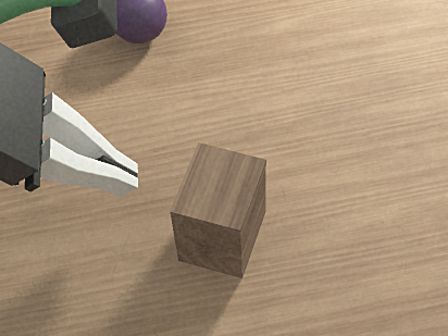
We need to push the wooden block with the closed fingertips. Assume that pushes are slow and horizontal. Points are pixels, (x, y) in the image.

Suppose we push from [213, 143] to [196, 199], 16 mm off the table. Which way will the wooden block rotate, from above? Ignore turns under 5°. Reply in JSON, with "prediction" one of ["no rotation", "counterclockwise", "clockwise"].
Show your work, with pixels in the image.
In the image, it goes mostly down.
The center of mass is at [220, 211]. Projected to the push's height, it's at [221, 226].
The push's line passes left of the center of mass.
Pushing down, left of the center of mass, turns it counterclockwise.
Answer: {"prediction": "counterclockwise"}
